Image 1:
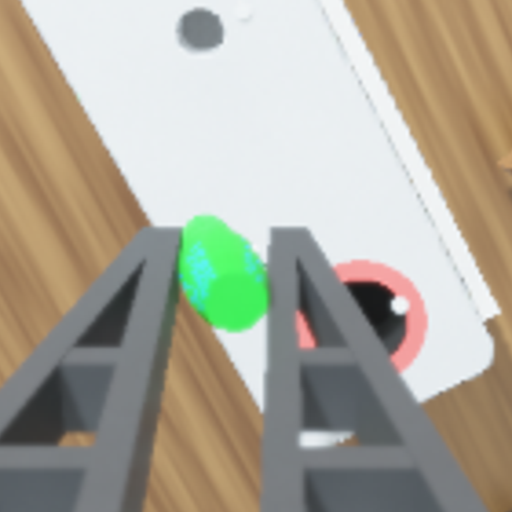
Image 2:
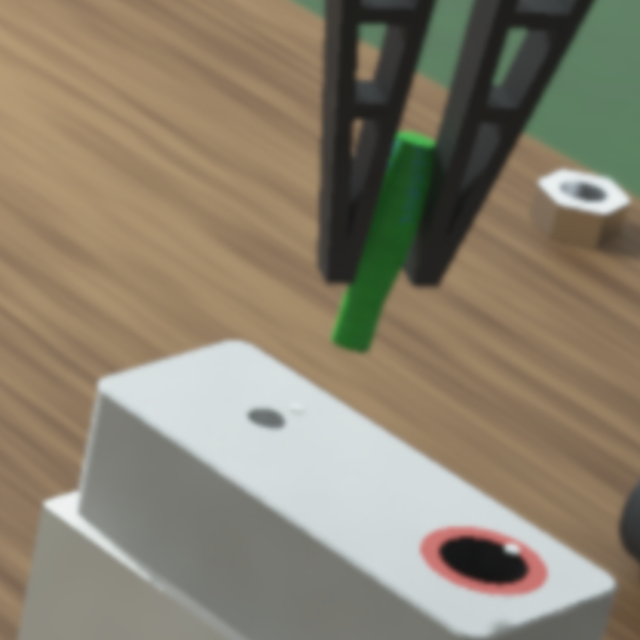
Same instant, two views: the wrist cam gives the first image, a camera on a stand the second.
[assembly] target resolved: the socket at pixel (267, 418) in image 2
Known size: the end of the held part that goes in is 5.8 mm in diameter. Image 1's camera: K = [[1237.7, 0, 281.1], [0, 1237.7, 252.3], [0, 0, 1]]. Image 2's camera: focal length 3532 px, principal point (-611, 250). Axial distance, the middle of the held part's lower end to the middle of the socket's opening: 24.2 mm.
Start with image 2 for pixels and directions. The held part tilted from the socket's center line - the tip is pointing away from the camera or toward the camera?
toward
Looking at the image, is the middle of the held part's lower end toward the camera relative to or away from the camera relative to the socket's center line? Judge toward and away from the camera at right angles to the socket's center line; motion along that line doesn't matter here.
toward
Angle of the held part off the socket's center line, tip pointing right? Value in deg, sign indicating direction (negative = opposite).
-5
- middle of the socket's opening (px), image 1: (200, 33)
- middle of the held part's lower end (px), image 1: (205, 239)
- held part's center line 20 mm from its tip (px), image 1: (222, 274)
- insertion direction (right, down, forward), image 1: [0.00, -0.30, 0.96]
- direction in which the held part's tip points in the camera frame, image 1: [-0.14, -0.18, 0.97]
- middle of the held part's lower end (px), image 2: (349, 345)
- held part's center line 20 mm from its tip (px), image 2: (390, 218)
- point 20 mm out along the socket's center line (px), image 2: (292, 304)
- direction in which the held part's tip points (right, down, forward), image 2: [-0.20, 0.92, 0.35]
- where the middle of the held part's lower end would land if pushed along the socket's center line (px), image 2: (317, 486)
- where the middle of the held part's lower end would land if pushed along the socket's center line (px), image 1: (216, 185)
